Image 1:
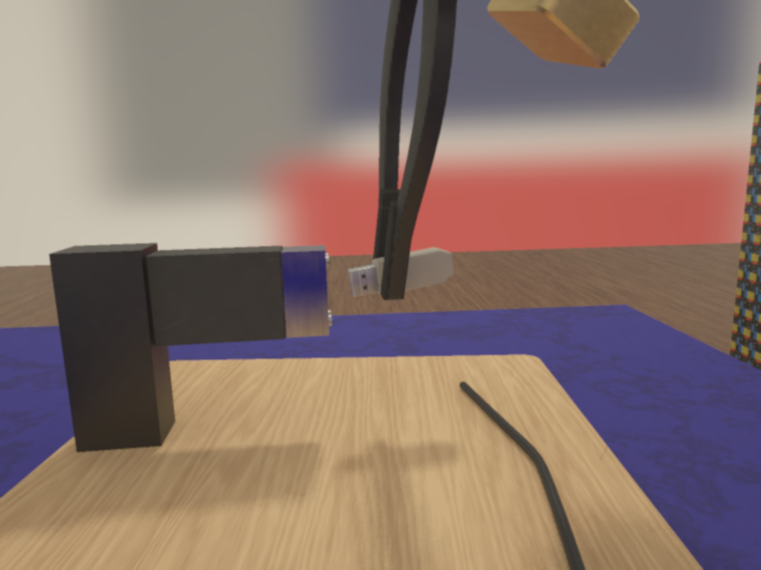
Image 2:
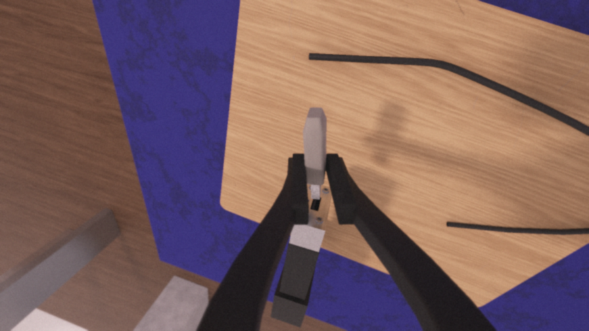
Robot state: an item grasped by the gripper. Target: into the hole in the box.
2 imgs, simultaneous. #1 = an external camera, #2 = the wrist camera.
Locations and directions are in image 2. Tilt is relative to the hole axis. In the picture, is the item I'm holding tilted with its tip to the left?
No
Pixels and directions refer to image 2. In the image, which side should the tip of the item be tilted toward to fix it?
Left
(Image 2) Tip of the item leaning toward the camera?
No
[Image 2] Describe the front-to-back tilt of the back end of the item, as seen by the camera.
Leaning toward the camera
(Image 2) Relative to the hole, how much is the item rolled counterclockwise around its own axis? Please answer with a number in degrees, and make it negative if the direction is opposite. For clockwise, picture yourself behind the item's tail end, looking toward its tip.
4
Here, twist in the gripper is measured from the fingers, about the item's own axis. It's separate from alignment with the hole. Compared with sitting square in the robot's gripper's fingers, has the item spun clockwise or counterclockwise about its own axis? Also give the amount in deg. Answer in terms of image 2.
clockwise, 11 deg
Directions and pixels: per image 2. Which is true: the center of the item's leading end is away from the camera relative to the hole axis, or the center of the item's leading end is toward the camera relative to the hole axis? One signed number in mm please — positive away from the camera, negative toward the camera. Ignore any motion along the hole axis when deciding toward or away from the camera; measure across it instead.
-2.0
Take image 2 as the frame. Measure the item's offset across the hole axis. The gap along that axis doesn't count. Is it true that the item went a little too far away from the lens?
No
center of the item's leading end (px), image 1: [350, 283]
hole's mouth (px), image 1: [327, 289]
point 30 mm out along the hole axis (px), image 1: [394, 286]
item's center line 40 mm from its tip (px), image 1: [434, 265]
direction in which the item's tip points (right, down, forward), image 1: [-0.95, 0.20, -0.25]
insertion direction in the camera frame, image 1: [-0.99, 0.05, -0.11]
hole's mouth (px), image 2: [316, 203]
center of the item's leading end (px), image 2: [316, 191]
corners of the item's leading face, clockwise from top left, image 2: [314, 183], [321, 184], [319, 199], [311, 199]
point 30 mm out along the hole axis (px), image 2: [326, 161]
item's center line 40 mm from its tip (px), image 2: [315, 128]
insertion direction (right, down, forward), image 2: [-0.13, 0.82, 0.55]
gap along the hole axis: 10.5 mm
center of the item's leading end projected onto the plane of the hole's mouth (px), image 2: [313, 204]
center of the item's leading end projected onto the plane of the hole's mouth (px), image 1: [326, 284]
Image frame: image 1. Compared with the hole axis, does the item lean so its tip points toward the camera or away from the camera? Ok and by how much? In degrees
toward, 9 deg
